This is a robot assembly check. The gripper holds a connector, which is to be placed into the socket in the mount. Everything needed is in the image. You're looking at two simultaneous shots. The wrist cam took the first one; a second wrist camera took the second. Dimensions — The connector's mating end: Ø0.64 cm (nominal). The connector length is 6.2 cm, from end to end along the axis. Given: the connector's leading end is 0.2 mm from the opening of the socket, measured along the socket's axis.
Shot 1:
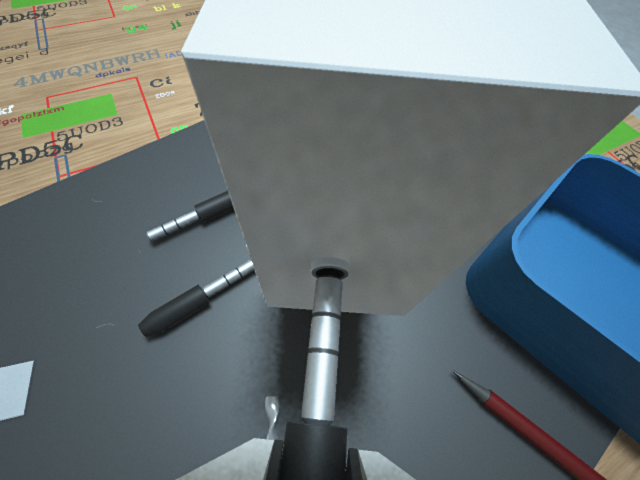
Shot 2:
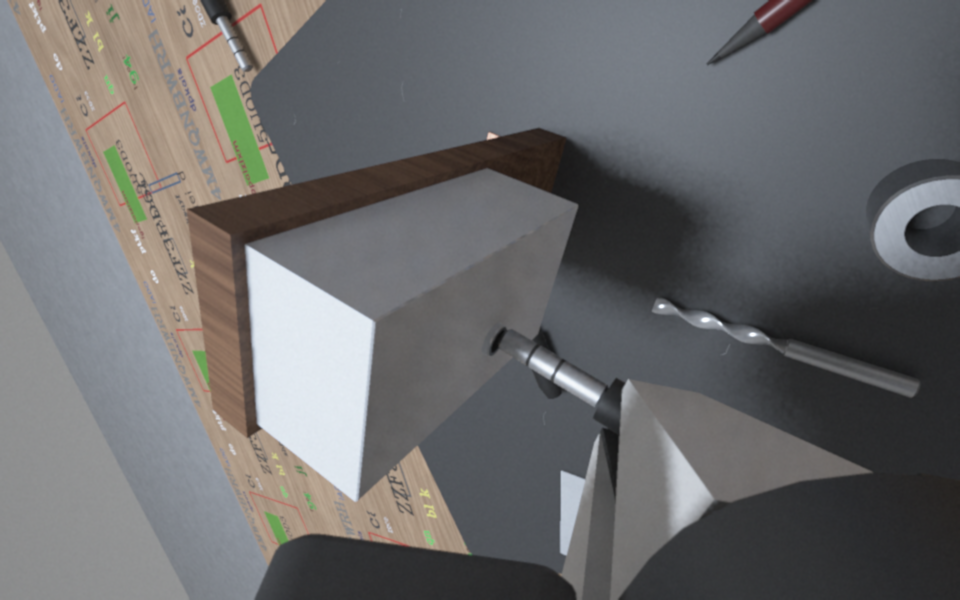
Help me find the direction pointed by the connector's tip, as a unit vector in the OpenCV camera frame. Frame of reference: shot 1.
[0.10, -0.86, 0.49]

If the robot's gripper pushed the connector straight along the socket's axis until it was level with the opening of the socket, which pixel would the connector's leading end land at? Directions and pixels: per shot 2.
(502, 337)

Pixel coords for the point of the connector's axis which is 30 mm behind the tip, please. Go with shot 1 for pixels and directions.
(316, 424)

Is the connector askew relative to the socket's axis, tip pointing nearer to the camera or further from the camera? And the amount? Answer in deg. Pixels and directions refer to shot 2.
Nearer, 1°

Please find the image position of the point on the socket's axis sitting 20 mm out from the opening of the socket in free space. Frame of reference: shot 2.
(565, 378)

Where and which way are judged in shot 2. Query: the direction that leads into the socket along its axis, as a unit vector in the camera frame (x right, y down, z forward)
[-0.82, -0.43, 0.38]

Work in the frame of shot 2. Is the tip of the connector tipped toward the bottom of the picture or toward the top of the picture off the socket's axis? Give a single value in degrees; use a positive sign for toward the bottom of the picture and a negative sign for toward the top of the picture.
-2

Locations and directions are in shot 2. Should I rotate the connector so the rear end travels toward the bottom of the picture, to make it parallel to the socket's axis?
No

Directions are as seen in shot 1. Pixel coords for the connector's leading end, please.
(329, 278)

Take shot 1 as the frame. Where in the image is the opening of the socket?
(329, 273)

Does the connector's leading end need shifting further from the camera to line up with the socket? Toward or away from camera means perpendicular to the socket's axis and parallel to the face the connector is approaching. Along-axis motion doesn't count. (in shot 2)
No

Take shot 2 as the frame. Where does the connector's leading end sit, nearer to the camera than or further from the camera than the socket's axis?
Further

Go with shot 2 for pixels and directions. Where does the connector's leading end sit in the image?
(503, 337)

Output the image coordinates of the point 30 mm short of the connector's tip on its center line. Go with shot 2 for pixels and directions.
(604, 398)

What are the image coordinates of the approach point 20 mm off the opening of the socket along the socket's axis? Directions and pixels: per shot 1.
(325, 366)

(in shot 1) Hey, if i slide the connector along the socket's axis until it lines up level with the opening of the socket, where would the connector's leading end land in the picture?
(329, 277)

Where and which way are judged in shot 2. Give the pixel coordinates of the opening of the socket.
(497, 341)

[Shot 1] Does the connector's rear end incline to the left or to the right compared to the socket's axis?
Left

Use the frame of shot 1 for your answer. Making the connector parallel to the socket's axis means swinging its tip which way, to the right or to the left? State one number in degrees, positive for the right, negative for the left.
-2
